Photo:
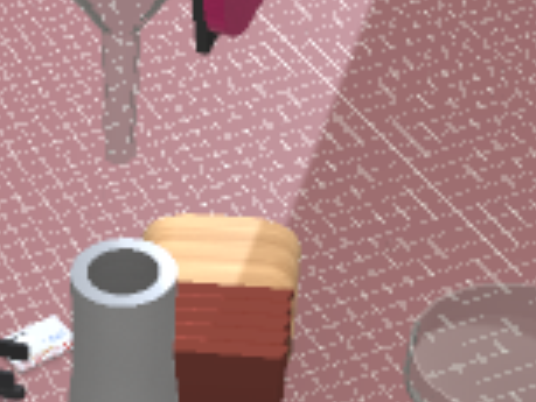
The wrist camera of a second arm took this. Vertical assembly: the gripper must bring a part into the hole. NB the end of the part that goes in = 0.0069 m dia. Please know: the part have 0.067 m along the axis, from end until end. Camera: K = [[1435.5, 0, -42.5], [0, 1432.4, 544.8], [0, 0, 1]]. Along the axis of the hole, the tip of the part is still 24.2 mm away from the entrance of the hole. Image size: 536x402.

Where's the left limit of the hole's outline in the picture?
(86, 272)
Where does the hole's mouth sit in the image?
(123, 271)
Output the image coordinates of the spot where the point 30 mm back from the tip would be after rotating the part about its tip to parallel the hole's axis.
(119, 9)
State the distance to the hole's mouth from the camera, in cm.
29.5 cm
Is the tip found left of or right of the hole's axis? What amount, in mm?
left, 0.8 mm
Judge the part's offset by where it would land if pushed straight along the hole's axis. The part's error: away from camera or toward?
Away from the camera.
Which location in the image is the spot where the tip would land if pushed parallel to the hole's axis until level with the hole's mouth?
(119, 256)
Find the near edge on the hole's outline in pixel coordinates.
(123, 295)
